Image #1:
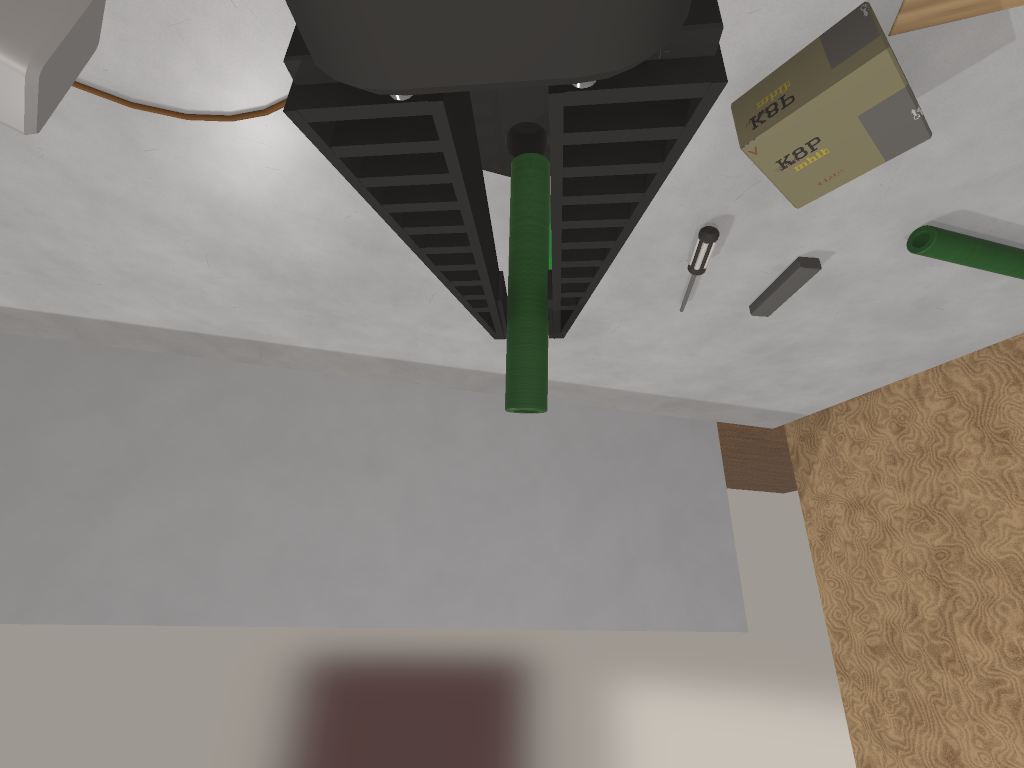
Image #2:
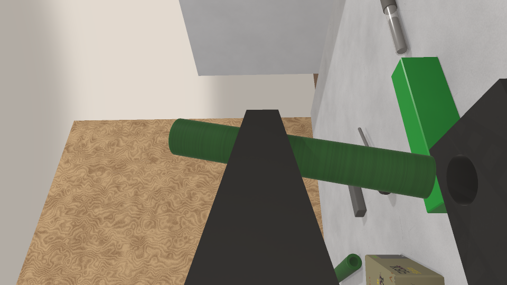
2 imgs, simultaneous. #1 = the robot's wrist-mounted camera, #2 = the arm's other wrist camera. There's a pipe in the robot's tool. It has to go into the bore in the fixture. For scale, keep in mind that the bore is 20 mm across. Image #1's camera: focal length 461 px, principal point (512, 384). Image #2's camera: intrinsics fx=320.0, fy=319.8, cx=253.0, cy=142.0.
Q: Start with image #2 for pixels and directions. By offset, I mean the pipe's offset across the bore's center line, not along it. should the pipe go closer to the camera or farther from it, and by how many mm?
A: closer to the camera, 3 mm
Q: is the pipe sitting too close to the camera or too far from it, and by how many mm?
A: too far from the camera, 3 mm
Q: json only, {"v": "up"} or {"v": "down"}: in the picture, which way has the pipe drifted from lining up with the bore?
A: {"v": "up"}
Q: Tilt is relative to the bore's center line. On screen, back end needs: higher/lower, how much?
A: Lower, 11°
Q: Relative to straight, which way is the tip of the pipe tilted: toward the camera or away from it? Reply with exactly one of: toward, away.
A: toward
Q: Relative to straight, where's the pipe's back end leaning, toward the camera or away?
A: It's leaning away from the camera.
